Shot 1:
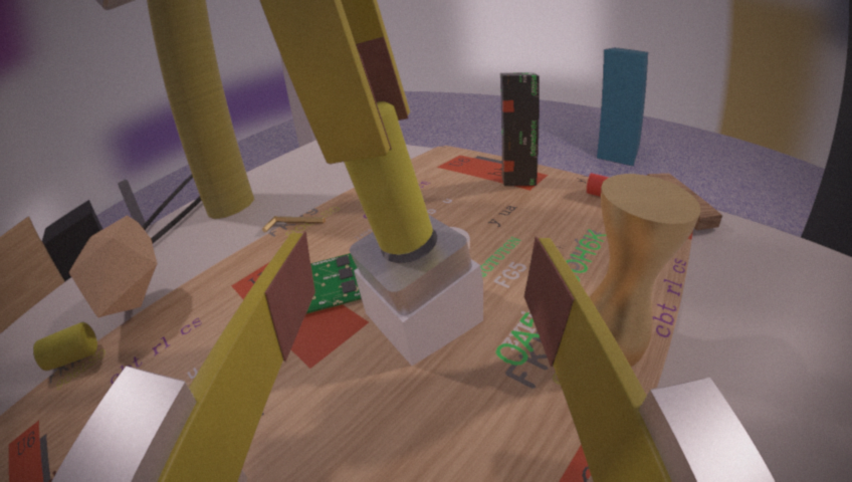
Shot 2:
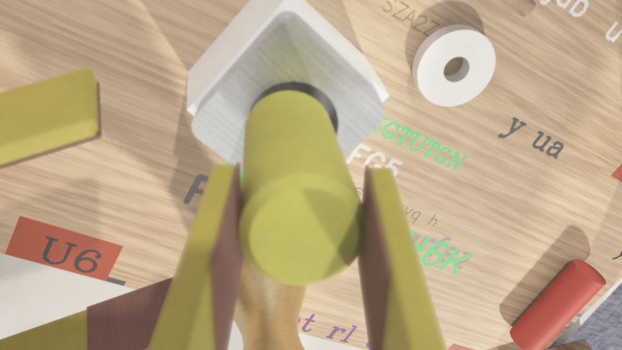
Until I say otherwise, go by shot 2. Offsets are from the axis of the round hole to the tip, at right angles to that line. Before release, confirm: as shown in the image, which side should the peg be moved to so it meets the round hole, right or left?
Right
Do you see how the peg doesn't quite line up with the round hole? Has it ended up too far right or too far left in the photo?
It's ended up too far left.
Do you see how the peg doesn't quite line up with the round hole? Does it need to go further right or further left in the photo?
It needs to go further right.
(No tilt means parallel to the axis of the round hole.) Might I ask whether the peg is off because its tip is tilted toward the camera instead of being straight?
No
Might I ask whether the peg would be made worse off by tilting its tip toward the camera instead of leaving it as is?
No
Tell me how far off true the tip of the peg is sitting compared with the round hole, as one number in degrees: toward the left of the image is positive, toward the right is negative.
3°
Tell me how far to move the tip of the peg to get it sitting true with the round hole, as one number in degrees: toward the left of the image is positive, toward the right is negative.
-3°
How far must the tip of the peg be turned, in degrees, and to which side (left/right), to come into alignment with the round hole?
3 degrees, right
